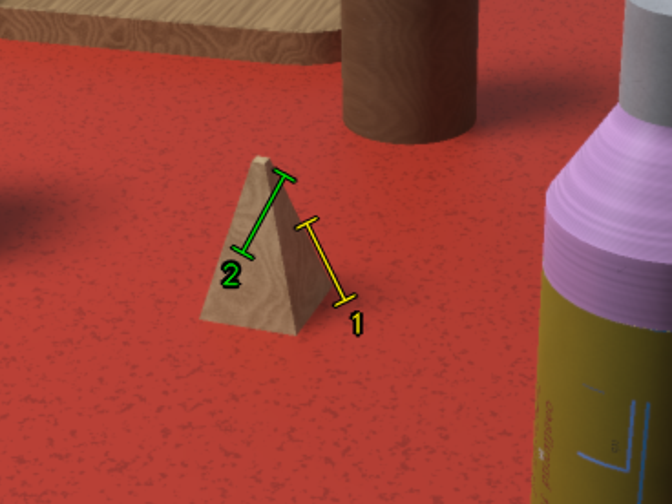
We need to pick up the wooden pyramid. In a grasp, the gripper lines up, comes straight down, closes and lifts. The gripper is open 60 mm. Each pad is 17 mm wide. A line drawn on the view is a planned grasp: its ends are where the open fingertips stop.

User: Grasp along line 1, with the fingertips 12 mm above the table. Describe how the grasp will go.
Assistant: It slips out as the fingers close.
